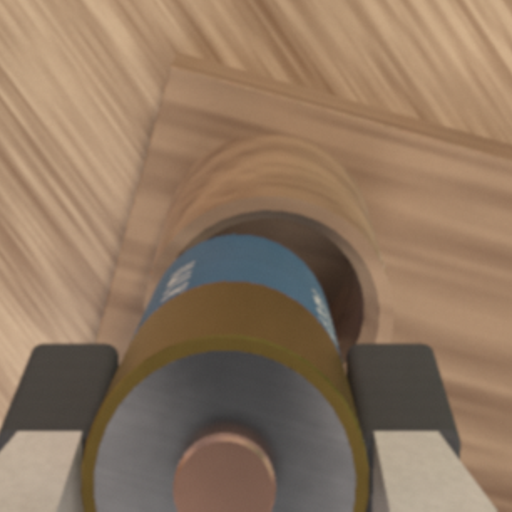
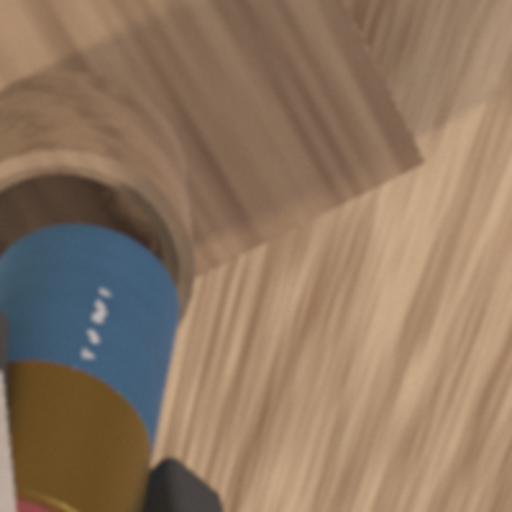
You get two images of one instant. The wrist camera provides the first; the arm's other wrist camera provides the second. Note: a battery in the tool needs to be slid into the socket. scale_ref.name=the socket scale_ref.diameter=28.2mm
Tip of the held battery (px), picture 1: (238, 326)
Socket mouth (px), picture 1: (268, 316)
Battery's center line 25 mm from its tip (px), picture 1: (233, 387)
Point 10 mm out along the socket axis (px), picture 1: (269, 351)
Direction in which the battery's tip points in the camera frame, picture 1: [0.00, 0.06, 1.00]
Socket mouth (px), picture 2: (60, 275)
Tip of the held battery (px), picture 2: (84, 303)
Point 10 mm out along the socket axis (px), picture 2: (57, 310)
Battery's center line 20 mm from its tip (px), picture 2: (57, 397)
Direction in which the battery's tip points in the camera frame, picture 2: [0.21, -0.62, 0.75]
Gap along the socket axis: 3 mm
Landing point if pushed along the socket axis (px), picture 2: (84, 294)
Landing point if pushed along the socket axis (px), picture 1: (238, 317)
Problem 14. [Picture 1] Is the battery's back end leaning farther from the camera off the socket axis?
No
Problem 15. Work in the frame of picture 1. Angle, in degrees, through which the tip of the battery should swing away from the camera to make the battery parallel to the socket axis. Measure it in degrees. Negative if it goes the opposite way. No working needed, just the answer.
-12
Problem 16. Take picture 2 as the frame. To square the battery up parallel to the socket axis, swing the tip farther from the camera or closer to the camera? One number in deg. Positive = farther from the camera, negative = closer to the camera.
9
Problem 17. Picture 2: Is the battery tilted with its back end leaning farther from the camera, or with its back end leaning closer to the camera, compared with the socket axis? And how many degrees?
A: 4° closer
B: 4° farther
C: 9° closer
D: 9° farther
D
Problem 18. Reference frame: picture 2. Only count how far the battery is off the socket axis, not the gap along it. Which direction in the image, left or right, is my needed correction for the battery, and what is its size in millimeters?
Left, 3 mm
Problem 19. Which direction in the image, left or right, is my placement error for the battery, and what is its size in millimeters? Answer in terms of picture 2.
Right, 3 mm
